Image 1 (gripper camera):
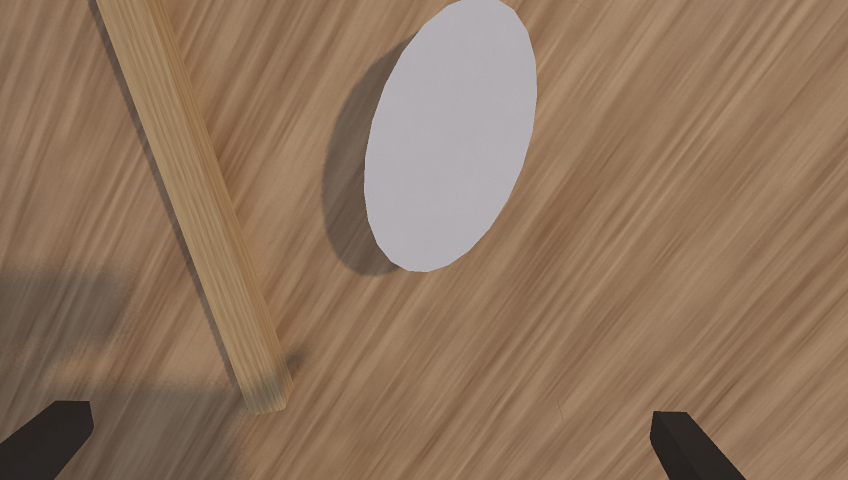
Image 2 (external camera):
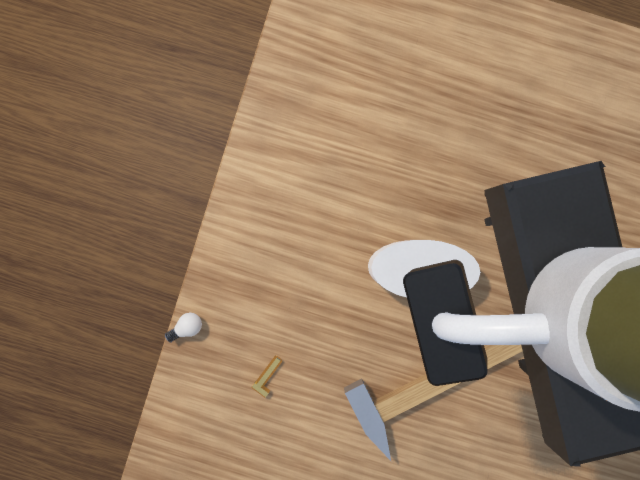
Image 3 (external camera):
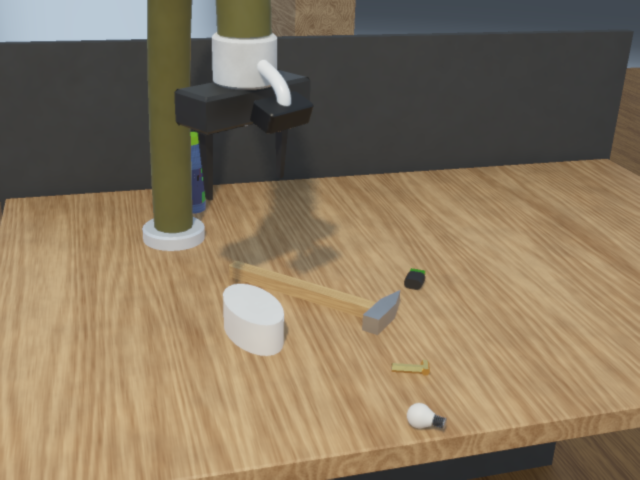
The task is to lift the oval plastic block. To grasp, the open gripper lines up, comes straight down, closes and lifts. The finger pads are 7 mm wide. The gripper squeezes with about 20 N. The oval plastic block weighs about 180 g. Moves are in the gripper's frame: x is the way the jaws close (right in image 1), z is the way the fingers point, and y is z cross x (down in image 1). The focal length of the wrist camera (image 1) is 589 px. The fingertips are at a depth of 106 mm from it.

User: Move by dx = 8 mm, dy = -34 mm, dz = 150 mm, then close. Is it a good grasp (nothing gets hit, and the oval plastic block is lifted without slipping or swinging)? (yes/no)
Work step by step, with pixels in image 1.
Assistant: Open fingertips: [300, 122] and [549, 126]
Their height above the table: 21 mm
Way in: clear.
The fingers overlap it by 19 mm from their tips.
Width at the pads: 59 mm
Once gripped, the pads press on it about 5° from head-on.
Weight: about 180 g
Center of mass: [446, 136], 6 mm horizontally from the middle of where it's gripped
The pads can hold that.
Answer: yes

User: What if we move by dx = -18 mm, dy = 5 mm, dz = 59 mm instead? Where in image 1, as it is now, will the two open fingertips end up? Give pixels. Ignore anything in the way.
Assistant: [145, 302] and [508, 308]

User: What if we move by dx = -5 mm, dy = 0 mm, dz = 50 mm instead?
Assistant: [177, 300] and [563, 306]

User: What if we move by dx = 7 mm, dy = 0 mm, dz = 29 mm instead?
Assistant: [194, 340] and [638, 348]

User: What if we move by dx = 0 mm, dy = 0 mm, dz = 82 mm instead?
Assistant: [235, 259] and [558, 264]

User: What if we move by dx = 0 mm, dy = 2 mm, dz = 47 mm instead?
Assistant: [192, 312] and [585, 318]
